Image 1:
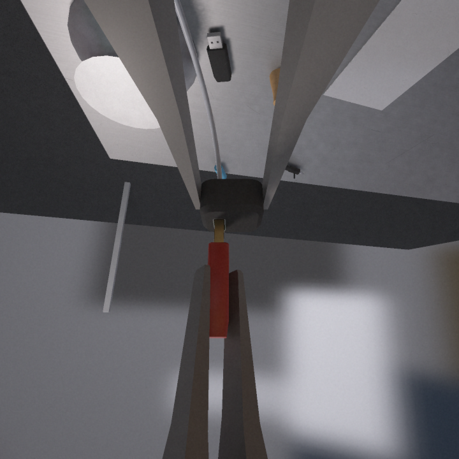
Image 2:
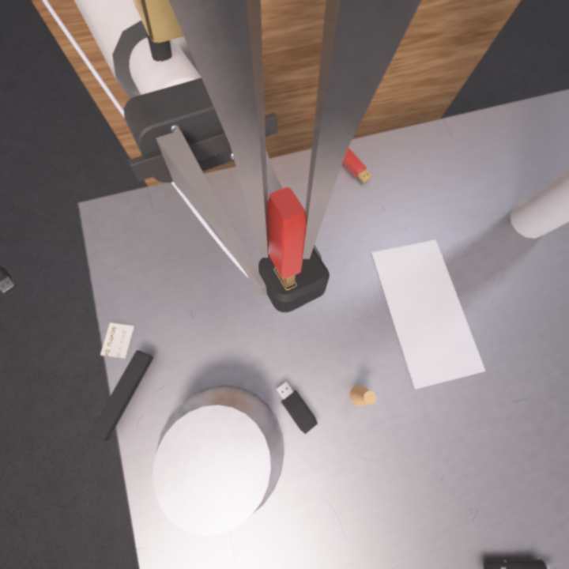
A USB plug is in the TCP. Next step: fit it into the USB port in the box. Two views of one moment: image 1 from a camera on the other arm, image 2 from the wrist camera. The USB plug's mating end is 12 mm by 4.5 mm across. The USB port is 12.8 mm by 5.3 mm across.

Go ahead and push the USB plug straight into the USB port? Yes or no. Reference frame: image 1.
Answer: Yes. It's lined up and straight, so push it straight in.

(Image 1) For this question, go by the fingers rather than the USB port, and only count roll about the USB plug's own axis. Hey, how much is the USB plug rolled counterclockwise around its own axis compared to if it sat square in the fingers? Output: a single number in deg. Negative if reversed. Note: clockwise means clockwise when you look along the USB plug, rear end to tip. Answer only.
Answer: 28

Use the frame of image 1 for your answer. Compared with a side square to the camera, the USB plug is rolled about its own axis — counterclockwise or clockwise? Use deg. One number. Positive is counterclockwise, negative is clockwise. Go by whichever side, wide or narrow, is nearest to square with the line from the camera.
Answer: 1

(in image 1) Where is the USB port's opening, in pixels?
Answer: [219, 224]

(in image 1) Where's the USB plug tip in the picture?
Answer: [219, 224]

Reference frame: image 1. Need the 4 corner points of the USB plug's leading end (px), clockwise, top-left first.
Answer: [214, 219], [224, 219], [224, 229], [215, 229]

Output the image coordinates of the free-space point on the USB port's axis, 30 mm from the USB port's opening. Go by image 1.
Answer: [218, 285]

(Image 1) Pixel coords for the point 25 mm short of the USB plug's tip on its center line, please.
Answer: [218, 274]

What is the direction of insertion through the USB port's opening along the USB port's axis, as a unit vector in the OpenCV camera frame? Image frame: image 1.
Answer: [0.00, -0.91, 0.42]

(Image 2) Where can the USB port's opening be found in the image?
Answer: [285, 276]

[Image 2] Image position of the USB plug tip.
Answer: [284, 276]

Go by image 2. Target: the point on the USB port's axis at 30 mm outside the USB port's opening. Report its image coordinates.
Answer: [286, 240]

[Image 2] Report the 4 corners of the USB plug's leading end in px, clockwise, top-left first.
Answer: [274, 267], [283, 264], [294, 284], [286, 288]

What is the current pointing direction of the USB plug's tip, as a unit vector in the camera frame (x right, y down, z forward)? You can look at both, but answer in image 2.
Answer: [-0.02, 0.46, 0.89]

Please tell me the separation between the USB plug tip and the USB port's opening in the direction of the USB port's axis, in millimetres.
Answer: 0

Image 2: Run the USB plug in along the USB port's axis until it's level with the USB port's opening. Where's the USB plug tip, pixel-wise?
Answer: [284, 276]

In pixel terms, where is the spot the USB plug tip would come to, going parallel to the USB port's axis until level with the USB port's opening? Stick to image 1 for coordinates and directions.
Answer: [219, 224]

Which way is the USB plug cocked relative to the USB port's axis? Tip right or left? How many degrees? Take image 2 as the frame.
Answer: 0 degrees
